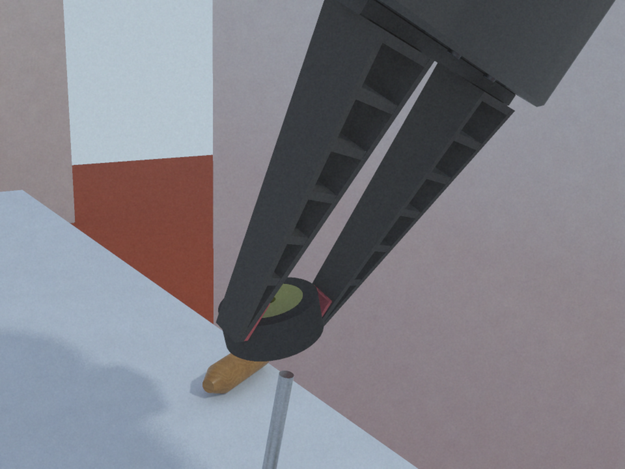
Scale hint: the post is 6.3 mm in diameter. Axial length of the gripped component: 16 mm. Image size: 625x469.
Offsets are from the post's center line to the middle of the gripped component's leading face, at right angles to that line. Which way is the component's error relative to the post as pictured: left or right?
Left
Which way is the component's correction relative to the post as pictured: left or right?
Right
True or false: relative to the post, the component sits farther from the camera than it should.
True
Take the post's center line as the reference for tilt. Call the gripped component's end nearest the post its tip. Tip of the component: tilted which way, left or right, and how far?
18.7° to the right
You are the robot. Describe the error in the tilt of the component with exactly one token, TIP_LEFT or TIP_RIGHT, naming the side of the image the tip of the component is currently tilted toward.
TIP_RIGHT
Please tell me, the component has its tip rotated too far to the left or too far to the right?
Too far to the right.
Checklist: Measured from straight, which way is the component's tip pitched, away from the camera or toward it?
The tip is pitched 5.3° away from the camera.
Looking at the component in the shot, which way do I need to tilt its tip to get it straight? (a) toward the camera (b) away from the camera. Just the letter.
a
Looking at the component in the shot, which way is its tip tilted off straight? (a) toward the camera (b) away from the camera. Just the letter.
b
